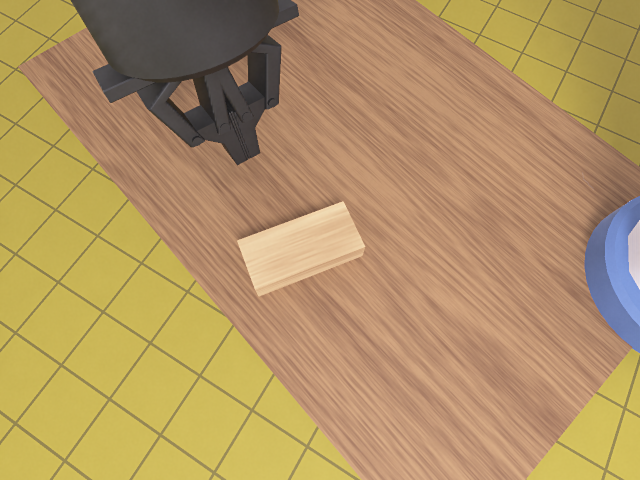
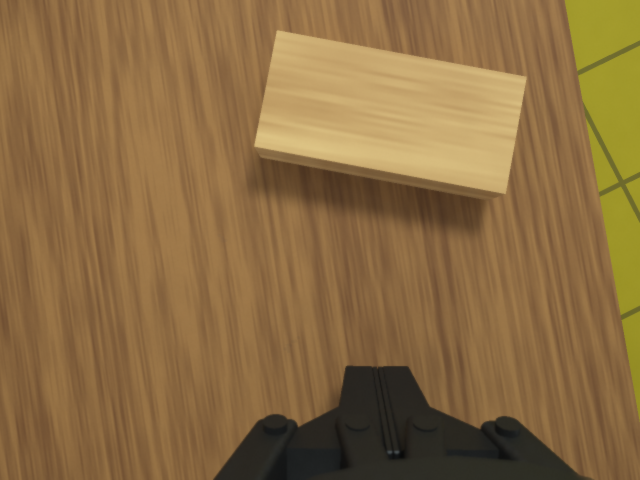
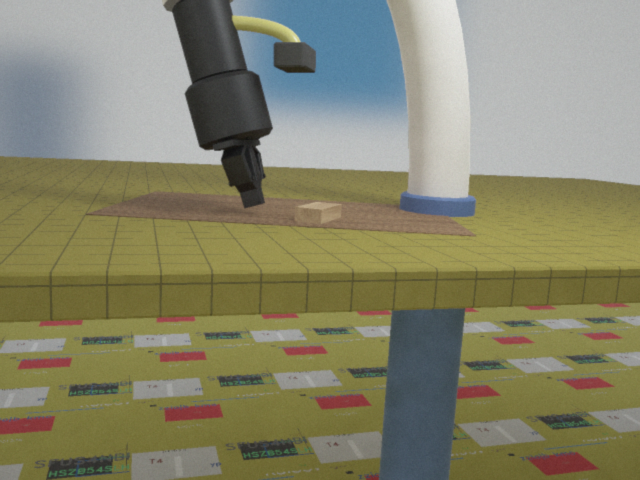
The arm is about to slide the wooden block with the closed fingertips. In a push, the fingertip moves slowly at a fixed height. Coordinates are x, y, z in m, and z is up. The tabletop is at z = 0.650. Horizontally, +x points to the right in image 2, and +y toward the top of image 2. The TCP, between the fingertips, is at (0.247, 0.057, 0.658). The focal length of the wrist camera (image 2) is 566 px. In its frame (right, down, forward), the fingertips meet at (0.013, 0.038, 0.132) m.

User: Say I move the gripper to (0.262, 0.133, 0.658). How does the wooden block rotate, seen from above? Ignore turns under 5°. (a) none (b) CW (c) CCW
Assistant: c
